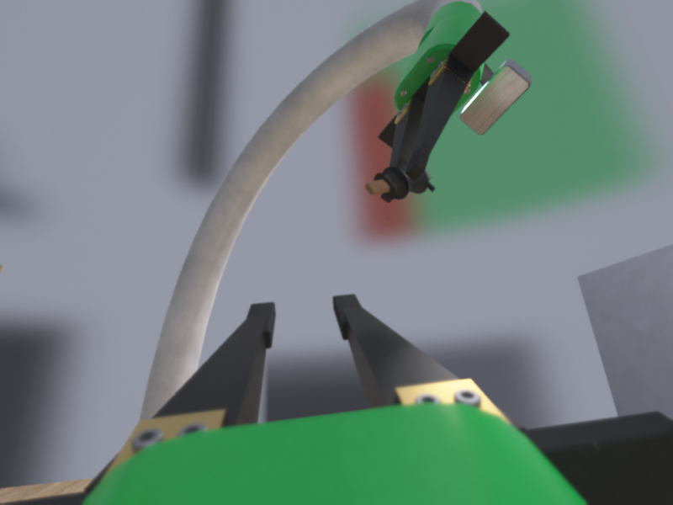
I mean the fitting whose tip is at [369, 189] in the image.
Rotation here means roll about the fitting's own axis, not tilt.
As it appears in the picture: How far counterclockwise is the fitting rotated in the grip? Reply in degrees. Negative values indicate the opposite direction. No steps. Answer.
12
